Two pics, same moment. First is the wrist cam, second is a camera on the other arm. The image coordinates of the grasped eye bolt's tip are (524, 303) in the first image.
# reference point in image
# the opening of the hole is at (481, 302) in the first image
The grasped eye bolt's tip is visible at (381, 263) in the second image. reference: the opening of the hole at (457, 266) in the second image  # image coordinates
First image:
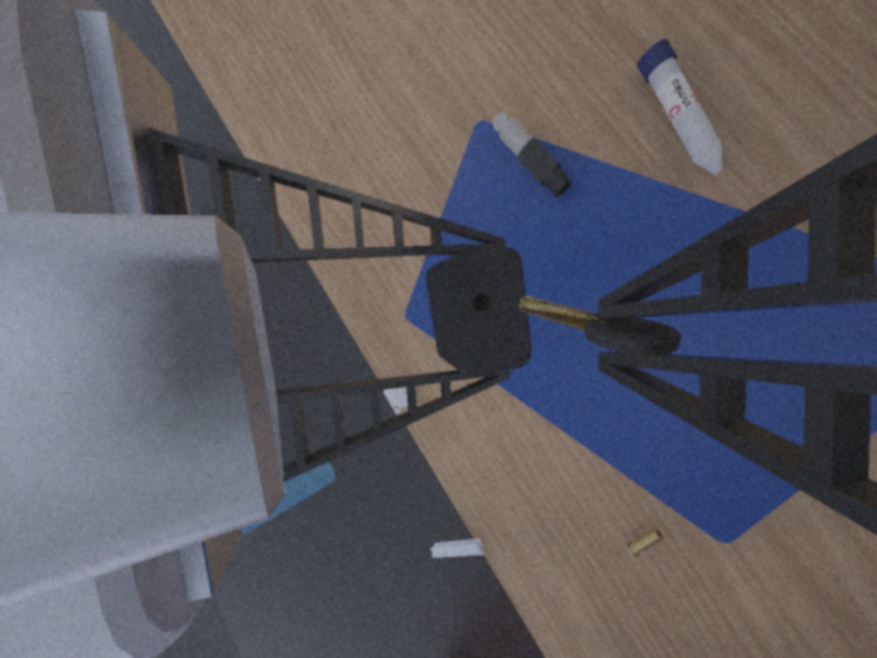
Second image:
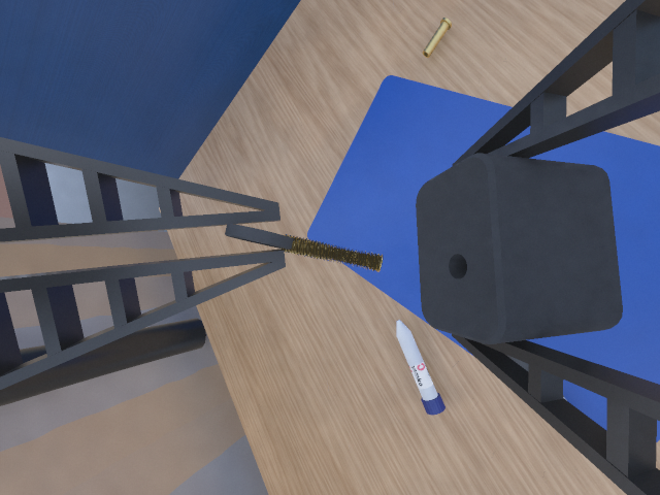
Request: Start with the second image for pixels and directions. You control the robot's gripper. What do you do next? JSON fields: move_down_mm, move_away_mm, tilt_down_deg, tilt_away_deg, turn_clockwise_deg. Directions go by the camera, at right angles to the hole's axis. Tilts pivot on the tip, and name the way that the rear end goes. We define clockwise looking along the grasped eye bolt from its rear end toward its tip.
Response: {"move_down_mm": 1.0, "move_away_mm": -6.1, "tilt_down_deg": 14, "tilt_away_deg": -18, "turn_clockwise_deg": 0}
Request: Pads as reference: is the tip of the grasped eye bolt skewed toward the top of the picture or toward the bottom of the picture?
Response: Down
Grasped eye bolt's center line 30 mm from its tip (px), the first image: (652, 339)
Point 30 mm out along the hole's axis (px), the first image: (534, 303)
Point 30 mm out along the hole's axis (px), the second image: (308, 270)
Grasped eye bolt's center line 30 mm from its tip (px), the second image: (244, 234)
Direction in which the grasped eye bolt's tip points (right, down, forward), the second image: [0.98, 0.21, -0.07]
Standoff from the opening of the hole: 13.6 mm
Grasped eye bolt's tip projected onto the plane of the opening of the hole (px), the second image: (437, 262)
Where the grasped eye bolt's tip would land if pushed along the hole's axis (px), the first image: (502, 303)
